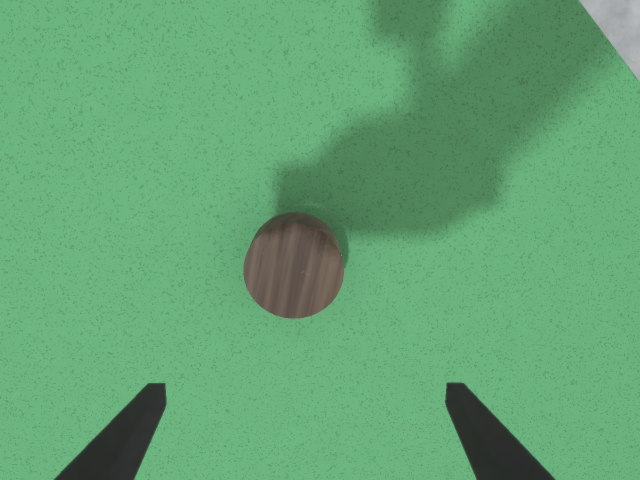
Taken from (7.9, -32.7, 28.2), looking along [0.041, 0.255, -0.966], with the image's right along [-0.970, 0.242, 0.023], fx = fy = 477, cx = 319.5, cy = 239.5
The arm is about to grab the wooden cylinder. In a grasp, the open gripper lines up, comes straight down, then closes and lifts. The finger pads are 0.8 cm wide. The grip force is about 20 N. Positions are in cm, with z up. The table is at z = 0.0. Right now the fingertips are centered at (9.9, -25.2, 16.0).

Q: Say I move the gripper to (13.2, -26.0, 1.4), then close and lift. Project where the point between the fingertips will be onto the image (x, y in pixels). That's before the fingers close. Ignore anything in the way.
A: (248, 252)

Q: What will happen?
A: A finger hits the wooden cylinder on the way in.

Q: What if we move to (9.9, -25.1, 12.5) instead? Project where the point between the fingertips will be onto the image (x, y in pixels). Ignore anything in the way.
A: (307, 337)

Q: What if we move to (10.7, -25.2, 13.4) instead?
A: (283, 354)

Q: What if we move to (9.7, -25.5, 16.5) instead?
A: (309, 390)
